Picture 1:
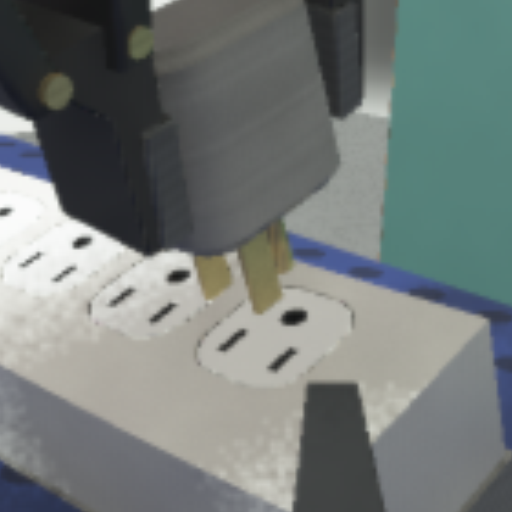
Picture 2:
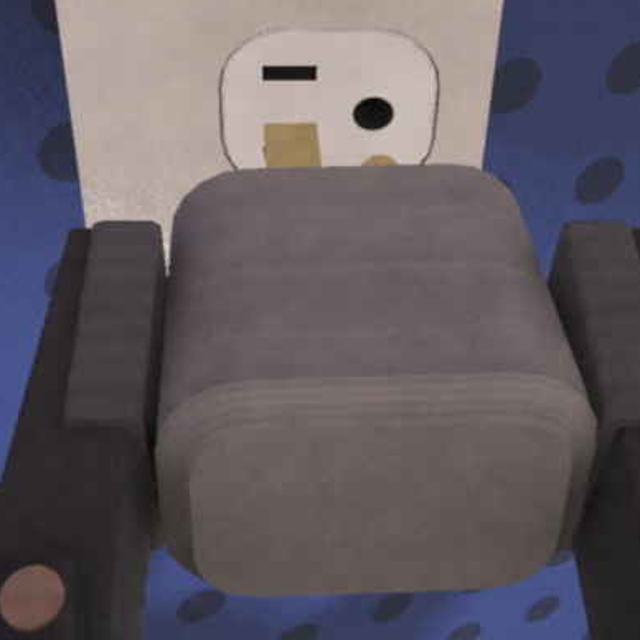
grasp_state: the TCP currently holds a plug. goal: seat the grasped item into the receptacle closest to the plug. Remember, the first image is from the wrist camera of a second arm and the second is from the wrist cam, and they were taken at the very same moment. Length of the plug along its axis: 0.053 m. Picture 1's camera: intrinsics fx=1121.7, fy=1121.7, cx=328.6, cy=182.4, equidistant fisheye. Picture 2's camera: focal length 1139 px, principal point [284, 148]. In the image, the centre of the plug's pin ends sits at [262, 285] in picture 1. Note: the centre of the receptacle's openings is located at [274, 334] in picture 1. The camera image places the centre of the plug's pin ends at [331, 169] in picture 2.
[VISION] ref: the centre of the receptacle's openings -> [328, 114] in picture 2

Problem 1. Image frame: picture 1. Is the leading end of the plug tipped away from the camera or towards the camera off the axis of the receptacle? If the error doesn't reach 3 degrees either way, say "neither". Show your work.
If it were straight, the plug would be seen about 56° from end-on
It's seen about 61° from end-on
Its tail end leans 61 - 56 = 5° away from the camera, so its leading end points towards the camera
Answer: Towards
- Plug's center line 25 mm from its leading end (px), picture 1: [229, 163]
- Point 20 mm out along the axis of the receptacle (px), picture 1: [251, 247]
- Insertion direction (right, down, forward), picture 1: [0.18, 0.85, 0.49]
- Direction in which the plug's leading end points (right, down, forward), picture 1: [0.21, 0.88, 0.43]
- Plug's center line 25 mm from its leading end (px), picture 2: [349, 301]
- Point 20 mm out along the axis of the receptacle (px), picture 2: [333, 210]
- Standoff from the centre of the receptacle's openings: 11.7 mm
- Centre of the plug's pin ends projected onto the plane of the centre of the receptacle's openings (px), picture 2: [328, 115]
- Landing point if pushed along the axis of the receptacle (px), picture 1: [275, 334]
